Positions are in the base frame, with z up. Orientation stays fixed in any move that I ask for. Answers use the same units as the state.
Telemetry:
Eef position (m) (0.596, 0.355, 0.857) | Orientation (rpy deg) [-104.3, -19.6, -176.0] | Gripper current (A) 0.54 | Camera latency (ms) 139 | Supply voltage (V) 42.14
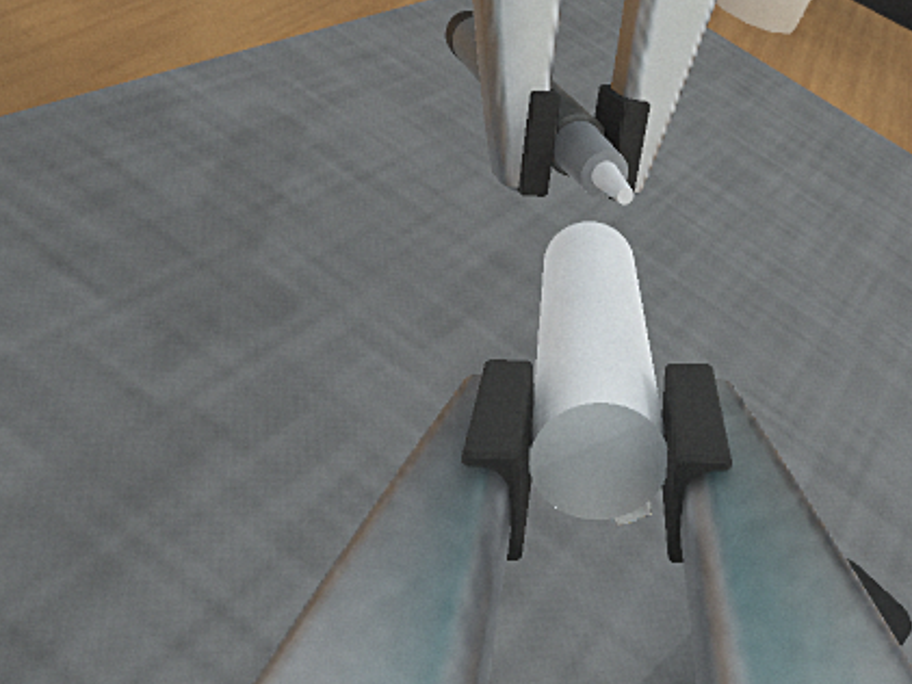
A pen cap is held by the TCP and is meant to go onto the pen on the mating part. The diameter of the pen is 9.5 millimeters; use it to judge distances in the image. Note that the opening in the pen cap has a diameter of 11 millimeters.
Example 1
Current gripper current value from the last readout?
0.54 A

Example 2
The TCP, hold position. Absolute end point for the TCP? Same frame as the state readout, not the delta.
(0.596, 0.355, 0.857)
